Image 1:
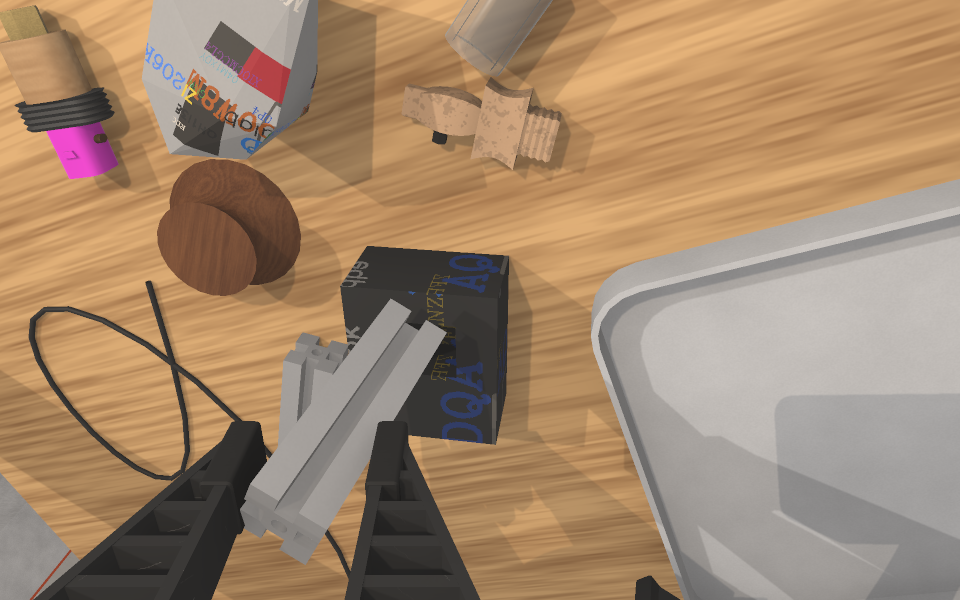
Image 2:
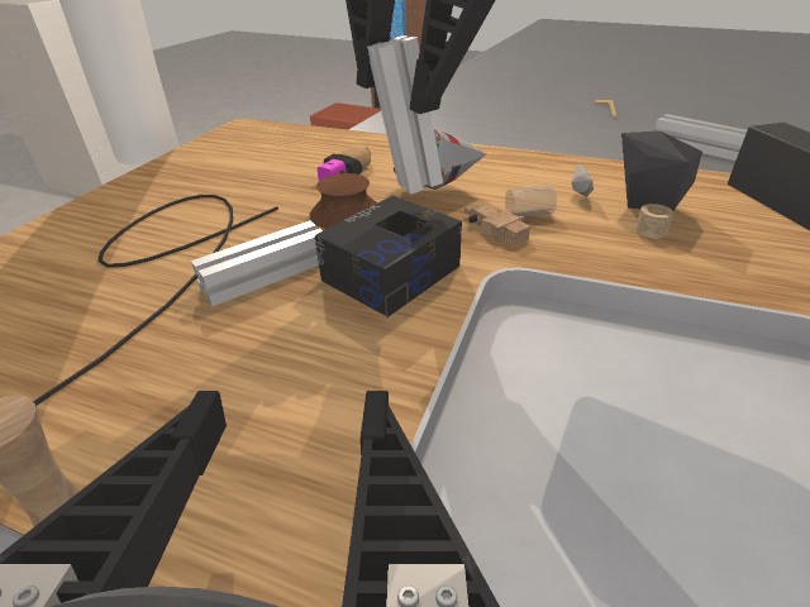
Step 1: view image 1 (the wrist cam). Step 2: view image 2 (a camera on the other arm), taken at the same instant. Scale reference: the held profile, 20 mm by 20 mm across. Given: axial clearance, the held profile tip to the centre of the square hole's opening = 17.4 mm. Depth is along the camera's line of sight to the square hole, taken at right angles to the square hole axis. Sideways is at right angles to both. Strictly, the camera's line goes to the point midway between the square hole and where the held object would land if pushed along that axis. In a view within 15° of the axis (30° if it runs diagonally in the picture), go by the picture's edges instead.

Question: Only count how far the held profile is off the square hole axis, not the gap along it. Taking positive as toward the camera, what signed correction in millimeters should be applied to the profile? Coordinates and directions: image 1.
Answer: -16 mm
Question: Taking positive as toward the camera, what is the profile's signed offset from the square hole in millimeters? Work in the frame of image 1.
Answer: +16 mm
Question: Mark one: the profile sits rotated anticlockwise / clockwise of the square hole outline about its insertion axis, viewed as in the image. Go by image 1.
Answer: clockwise
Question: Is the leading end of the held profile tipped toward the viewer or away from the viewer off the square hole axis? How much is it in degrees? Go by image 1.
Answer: 8 degrees toward
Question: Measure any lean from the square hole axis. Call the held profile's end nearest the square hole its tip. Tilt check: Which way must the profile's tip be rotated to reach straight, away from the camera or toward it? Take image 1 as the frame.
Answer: The tip must be rotated 8° away from the camera.
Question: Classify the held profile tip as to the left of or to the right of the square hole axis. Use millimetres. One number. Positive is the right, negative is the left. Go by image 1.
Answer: -7
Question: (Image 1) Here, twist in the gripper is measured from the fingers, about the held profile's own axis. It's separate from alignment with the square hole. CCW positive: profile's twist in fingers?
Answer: -25°
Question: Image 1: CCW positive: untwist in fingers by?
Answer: +25°
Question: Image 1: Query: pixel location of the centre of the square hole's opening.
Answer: (425, 350)
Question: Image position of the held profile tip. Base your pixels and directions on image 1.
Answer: (407, 335)
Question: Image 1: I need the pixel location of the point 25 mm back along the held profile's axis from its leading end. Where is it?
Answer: (372, 387)
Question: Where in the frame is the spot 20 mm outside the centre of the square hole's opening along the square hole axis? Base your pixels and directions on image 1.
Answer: (411, 385)
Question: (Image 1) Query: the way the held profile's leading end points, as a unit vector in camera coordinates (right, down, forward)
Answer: [0.33, -0.57, 0.76]
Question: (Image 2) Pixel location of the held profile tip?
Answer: (420, 183)
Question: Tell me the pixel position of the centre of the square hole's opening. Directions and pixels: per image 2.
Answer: (401, 223)
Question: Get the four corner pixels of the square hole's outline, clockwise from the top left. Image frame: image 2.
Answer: (374, 224), (400, 210), (428, 221), (403, 236)
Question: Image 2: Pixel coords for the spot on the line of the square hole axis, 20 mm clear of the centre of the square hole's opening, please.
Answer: (400, 190)
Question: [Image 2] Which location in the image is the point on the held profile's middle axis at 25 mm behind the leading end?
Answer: (411, 140)
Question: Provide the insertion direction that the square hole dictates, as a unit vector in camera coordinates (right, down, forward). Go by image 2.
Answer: [0.02, 0.79, 0.61]
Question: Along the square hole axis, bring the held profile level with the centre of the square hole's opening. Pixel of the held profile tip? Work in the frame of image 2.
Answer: (420, 211)
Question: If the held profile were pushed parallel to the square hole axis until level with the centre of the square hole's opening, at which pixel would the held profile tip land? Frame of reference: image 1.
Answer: (420, 306)
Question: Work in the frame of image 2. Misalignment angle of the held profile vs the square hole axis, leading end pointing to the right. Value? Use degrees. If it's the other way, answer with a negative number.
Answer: 11
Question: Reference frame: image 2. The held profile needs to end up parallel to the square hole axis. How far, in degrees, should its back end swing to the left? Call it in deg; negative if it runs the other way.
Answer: -11
